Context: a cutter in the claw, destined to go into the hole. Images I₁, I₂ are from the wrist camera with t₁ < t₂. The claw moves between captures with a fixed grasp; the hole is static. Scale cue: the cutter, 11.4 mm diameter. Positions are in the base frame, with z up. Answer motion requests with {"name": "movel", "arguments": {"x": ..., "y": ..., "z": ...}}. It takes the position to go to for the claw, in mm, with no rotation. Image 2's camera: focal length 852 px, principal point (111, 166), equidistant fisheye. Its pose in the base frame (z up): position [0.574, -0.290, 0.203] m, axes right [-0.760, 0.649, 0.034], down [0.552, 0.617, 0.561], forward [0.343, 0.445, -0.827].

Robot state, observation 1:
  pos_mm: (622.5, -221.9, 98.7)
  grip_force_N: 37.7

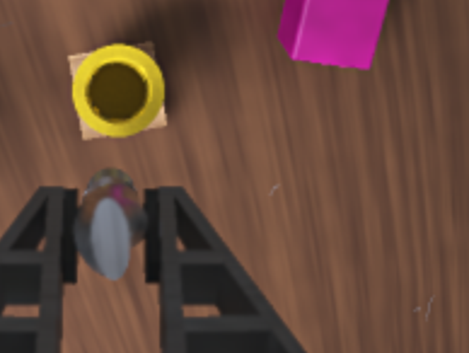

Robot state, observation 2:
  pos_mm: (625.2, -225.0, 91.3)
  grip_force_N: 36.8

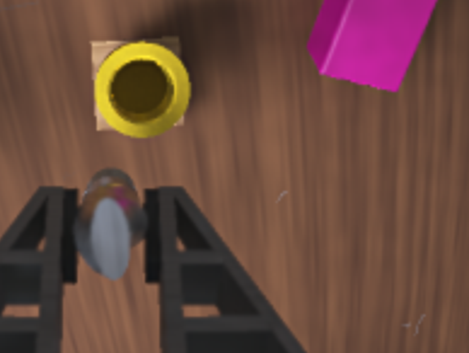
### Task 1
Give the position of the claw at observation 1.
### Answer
(622.5, -221.9, 98.7)
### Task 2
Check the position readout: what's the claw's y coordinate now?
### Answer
-225.0
